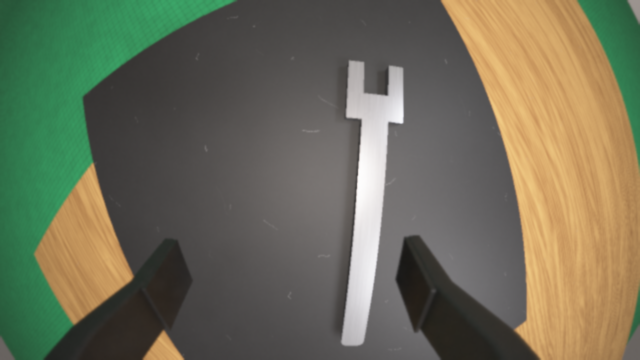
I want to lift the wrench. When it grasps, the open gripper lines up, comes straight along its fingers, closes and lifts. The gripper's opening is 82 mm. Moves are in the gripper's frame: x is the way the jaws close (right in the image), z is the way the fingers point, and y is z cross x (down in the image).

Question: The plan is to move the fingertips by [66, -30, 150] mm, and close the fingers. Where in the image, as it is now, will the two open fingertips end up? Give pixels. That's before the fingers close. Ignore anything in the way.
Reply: [329, 113] and [418, 115]

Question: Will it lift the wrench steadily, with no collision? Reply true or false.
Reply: false
